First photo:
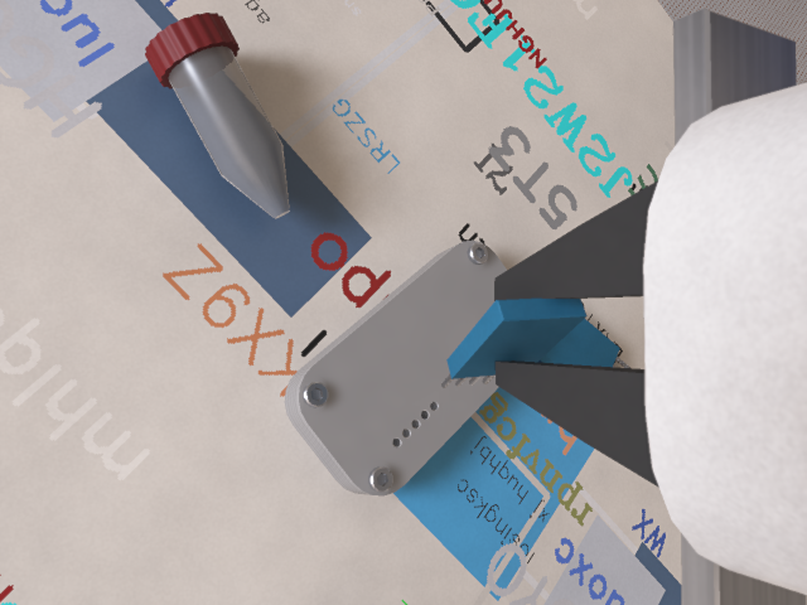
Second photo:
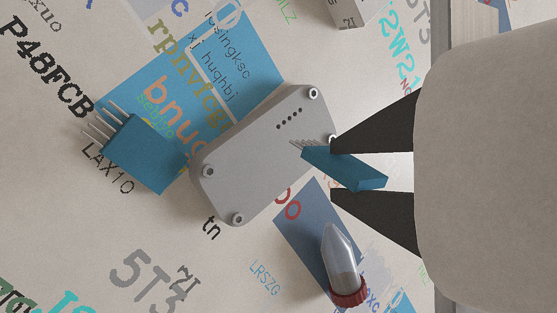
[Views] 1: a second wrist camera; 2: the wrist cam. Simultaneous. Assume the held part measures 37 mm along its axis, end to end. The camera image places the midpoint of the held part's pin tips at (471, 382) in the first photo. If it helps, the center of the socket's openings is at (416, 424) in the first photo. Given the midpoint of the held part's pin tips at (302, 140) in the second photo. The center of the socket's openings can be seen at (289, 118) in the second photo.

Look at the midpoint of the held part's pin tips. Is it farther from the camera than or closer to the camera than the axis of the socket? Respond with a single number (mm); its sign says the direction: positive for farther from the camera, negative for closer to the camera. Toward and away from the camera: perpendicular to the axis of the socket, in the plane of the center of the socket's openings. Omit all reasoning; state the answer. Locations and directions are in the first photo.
6.3
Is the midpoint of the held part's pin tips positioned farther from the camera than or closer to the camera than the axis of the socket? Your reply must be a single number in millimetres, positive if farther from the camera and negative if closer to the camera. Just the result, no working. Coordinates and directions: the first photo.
6.3
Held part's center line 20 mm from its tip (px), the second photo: (337, 163)
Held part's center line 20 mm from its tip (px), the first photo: (506, 345)
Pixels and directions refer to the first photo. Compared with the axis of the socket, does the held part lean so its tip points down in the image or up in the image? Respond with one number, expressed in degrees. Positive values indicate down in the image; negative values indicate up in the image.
18
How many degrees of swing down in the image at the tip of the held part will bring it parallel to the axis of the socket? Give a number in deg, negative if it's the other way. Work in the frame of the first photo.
-18
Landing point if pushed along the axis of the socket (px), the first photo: (433, 389)
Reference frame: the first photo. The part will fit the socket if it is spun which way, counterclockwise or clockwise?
counterclockwise
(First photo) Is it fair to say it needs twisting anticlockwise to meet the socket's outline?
Yes
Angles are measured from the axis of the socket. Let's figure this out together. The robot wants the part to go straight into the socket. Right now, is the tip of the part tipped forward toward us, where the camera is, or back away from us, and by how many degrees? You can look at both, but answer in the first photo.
Back away from us, 7 degrees.
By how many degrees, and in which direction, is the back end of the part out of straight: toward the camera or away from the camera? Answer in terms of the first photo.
7°, toward the camera
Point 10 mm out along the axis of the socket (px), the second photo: (303, 119)
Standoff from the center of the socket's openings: 17.7 mm
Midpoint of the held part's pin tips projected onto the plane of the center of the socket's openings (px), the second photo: (277, 136)
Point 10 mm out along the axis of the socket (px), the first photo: (436, 422)
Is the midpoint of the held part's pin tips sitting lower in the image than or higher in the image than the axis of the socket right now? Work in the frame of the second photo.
Lower
